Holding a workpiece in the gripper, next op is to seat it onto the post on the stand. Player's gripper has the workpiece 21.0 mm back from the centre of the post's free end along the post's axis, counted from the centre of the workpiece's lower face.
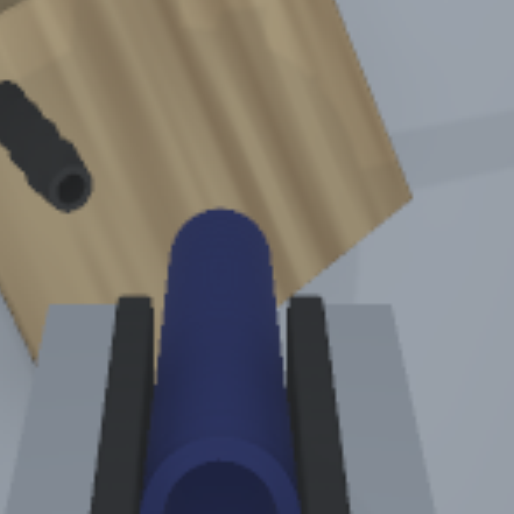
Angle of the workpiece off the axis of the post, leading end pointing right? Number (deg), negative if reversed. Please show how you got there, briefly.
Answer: Leading end at (220, 260)
30 mm back along its center line: (220, 476)
If it were straight, that would be at (428, 467)
The difference has a component of 192.7 px left
At about 14.42 px/mm, that's 192.7 / 14.42 = 13.4 mm
Its tail end leans asin(13.4 / 30) = 27° that way, so its leading end points right
So: 27

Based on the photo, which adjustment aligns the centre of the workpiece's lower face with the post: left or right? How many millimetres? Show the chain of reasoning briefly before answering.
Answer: Leading end at (220, 260), post at (71, 188)
Gap along the axis ≈ 21.0 mm
Pushed straight on, it lands at (135, 175)
Its miss has a component of 65.1 px right
Scale that way ≈ 8.9 px/mm
Offset = 65.1 / 8.9 = 7.3 mm
So: left, 7.3 mm

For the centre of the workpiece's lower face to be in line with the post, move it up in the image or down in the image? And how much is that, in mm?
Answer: down, 0.1 mm
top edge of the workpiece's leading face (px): (220, 207)
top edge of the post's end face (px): (71, 165)
